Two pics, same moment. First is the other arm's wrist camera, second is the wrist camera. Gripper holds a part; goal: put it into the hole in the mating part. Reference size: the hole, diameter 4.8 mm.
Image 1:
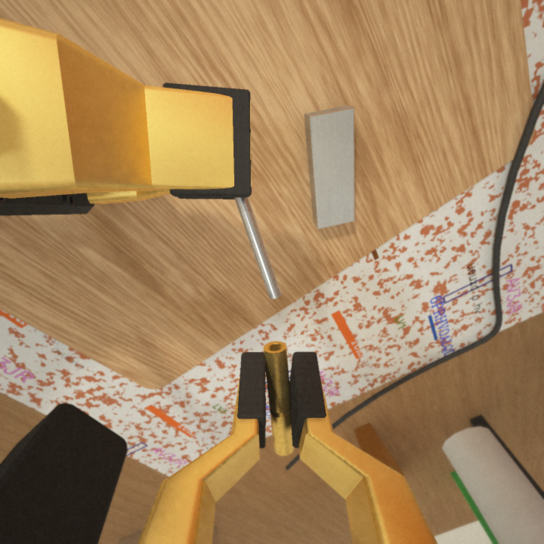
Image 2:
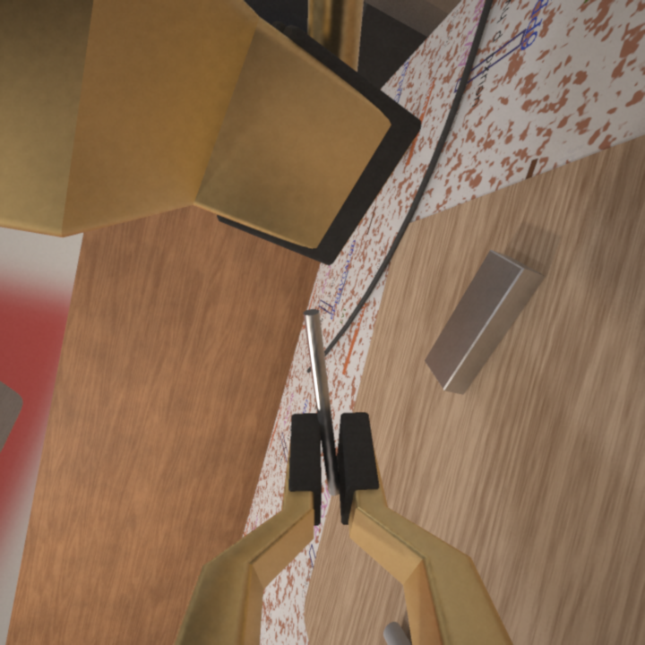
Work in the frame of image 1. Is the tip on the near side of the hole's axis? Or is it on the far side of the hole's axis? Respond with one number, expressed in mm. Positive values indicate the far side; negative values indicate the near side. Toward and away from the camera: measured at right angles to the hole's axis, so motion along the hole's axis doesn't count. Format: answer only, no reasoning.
-1.6
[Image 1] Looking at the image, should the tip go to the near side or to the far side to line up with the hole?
far side
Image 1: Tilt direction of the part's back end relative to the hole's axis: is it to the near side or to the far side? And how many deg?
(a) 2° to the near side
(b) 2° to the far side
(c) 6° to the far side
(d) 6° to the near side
c
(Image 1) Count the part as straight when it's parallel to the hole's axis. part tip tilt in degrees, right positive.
14
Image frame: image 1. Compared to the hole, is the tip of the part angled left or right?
Right.
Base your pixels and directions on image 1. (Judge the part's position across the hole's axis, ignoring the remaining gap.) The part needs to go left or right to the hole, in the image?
Left
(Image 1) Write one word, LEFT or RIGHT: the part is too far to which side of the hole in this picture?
RIGHT
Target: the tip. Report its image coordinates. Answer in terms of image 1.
[275, 296]
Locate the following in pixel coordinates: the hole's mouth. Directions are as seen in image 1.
[274, 346]
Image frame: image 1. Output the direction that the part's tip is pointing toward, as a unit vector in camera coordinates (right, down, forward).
[0.32, 0.94, 0.14]
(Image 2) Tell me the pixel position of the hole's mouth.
[322, 243]
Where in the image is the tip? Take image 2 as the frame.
[311, 312]
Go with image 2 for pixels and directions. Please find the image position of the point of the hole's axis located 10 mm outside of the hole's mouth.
[320, 284]
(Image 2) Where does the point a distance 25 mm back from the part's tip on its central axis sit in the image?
[322, 395]
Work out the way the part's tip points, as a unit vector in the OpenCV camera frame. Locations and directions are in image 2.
[-0.11, -0.91, -0.41]
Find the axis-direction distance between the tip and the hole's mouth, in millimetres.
18.8
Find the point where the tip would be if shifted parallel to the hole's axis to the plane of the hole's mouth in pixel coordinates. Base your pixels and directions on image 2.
[314, 240]
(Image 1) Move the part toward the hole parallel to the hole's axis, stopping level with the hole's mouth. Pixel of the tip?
[280, 348]
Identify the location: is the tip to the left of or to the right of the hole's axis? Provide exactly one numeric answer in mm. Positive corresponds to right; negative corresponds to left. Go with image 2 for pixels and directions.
-1.9
